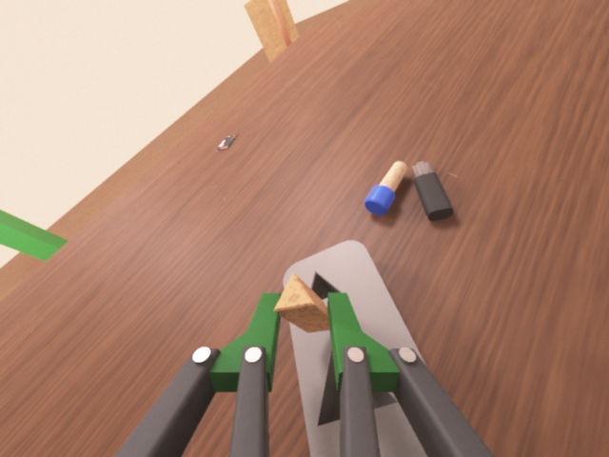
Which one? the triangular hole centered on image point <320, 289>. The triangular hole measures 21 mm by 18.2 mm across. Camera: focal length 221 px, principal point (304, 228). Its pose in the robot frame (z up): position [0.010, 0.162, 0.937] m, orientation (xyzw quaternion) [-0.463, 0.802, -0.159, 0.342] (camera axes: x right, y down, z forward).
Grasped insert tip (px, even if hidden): (324, 320)
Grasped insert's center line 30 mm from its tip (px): (298, 299)
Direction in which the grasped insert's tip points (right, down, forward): [0.40, 0.57, 0.71]
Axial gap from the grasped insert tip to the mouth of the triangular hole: 10.3 mm
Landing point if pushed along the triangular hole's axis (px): (330, 325)
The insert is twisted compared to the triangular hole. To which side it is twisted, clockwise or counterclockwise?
Clockwise
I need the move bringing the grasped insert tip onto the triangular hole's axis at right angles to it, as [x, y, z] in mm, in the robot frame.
[21.1, -3.3, 0.0]
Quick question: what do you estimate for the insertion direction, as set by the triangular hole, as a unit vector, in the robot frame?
[0.00, 0.00, -1.00]
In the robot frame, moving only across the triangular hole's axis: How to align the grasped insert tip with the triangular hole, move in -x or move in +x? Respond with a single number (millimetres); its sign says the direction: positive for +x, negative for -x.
21.1
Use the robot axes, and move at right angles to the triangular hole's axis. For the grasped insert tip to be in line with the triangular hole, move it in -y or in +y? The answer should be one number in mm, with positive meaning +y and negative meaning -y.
-3.3
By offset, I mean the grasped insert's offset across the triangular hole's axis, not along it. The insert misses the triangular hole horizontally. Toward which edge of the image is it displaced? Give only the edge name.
right
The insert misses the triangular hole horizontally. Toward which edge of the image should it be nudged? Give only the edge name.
left
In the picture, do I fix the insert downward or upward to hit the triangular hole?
Fix it upward in the picture.
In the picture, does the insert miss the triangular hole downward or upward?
It misses downward in the picture.
